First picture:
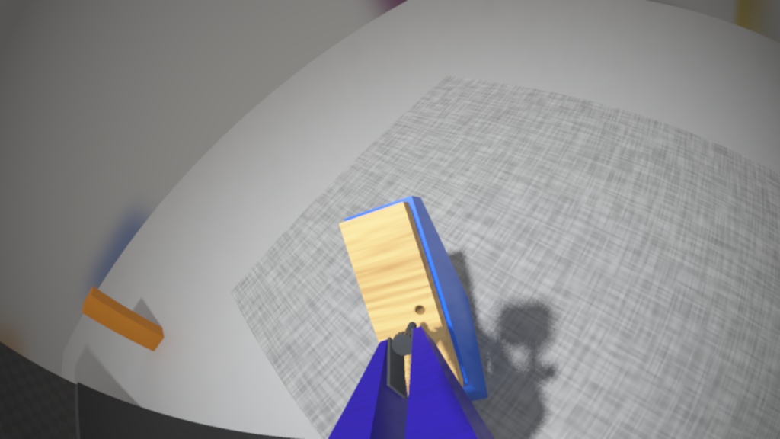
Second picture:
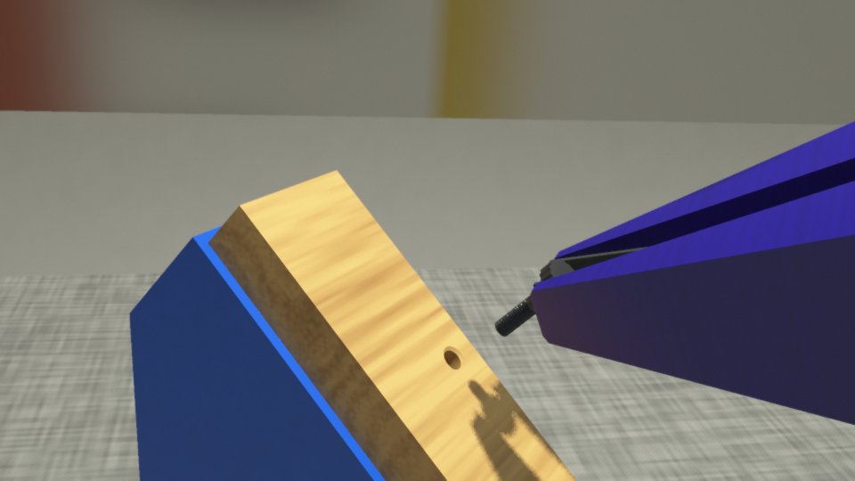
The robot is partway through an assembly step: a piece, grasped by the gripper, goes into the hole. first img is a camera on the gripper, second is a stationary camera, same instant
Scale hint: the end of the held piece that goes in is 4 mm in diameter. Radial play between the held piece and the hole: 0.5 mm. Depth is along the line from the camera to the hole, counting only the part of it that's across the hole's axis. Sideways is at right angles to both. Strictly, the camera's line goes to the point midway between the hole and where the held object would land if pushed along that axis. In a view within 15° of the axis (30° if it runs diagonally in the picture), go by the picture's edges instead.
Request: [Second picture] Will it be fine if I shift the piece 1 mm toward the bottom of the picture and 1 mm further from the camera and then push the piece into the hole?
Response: No. That move goes the wrong way. Shift the piece 1 mm toward the top of the picture and 1 mm further from the camera. Then push it straight in.
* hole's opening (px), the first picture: (419,310)
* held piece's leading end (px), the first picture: (412,325)
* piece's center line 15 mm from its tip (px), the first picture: (406,339)
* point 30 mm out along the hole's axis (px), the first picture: (408,334)
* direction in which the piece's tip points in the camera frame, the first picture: [0.24, -0.05, 0.97]
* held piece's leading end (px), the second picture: (501,329)
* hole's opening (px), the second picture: (454,358)
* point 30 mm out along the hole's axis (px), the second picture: (542,289)
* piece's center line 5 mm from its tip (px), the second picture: (516,317)
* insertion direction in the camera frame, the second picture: [-0.61, 0.56, 0.56]
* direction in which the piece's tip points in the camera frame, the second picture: [-0.61, 0.56, 0.56]
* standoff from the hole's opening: 16 mm
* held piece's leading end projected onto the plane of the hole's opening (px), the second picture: (455,364)
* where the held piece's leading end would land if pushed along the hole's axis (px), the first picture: (418,313)
